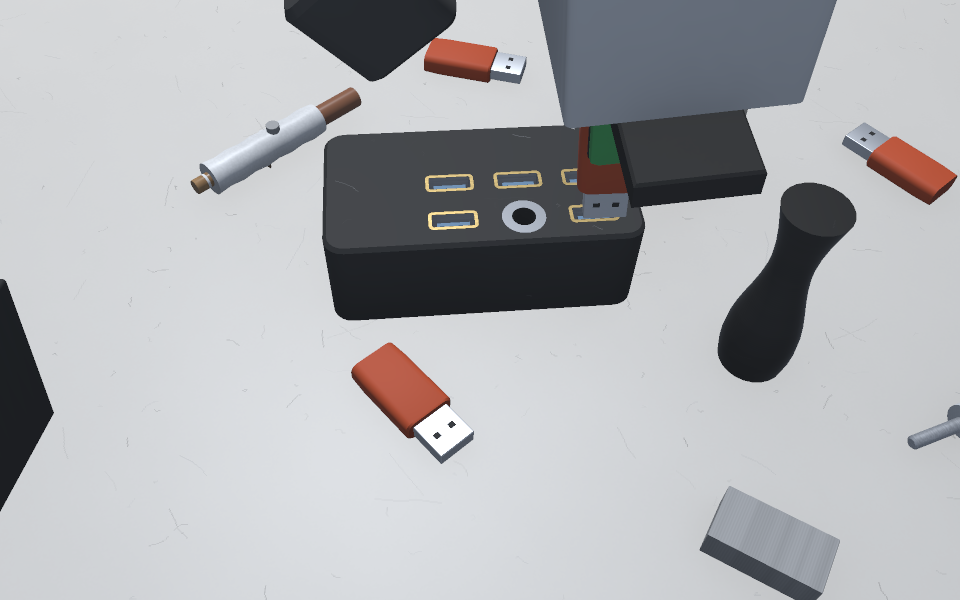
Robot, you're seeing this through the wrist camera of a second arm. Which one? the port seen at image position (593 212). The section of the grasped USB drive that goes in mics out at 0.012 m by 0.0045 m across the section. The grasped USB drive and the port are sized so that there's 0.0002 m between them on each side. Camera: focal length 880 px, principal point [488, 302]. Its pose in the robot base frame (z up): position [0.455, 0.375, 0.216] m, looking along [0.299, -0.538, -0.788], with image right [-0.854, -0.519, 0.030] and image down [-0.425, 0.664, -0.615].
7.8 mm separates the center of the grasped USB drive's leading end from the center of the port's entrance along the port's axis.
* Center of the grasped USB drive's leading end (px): [604, 212]
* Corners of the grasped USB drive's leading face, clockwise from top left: [582, 206], [624, 205], [626, 217], [583, 219]
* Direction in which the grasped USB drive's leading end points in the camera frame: [0.05, 0.55, 0.83]
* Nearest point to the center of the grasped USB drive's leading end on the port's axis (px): [597, 193]
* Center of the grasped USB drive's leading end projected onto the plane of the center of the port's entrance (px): [600, 230]

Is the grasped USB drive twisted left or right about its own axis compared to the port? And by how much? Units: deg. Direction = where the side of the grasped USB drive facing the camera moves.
Left, 5°

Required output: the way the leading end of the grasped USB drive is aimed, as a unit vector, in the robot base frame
[-0.03, -0.10, -0.99]

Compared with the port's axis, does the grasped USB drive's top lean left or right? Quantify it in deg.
Left, 4°

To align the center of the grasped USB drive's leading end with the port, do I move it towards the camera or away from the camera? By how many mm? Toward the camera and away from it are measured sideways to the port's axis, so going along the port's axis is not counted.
Away, 6.8 mm

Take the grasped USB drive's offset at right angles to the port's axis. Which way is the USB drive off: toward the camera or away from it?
Toward the camera, 6.8 mm.

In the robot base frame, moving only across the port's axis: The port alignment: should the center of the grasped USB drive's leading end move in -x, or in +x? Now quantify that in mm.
+x, 4.9 mm

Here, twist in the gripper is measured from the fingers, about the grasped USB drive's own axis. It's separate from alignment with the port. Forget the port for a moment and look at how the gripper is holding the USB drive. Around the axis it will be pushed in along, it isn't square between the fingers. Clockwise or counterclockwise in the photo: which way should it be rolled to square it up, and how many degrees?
counterclockwise, 5 degrees

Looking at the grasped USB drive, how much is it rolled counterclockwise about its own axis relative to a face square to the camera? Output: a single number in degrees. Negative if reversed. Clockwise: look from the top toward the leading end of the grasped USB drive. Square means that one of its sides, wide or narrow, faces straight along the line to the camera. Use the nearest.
9

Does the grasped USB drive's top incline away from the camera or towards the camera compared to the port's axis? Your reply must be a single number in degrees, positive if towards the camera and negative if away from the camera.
5
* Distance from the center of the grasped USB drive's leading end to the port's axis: 7.3 mm
